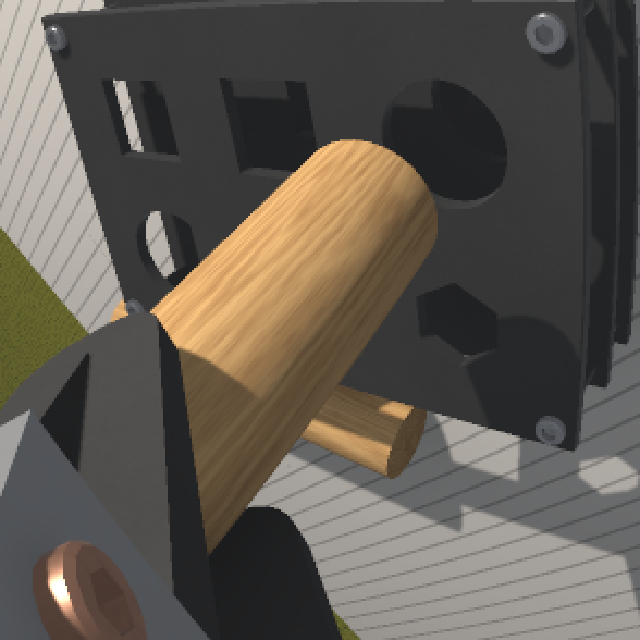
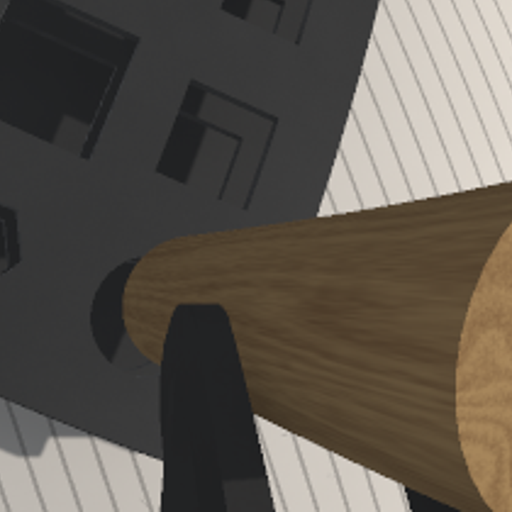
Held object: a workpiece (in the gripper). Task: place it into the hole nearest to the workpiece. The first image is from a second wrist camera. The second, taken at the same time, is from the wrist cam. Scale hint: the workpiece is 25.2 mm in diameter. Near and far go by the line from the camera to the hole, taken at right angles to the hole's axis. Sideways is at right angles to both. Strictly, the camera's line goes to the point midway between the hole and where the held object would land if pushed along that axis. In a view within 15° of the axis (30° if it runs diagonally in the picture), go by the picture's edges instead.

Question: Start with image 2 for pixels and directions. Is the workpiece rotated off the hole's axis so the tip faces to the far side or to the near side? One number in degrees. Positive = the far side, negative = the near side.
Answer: 4.6

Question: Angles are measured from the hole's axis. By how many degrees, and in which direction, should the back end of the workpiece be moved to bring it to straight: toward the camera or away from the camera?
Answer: 4.6°, away from the camera
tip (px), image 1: (366, 209)
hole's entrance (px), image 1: (442, 146)
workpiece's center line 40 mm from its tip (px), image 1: (237, 360)
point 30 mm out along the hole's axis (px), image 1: (363, 219)
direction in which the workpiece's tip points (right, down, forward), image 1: [0.59, -0.51, 0.62]
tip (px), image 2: (190, 303)
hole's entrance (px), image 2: (151, 316)
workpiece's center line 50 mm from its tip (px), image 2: (280, 318)
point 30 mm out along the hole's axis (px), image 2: (197, 315)
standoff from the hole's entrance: 25 mm
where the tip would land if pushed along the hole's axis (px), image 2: (152, 305)
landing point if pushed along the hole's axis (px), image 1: (432, 149)
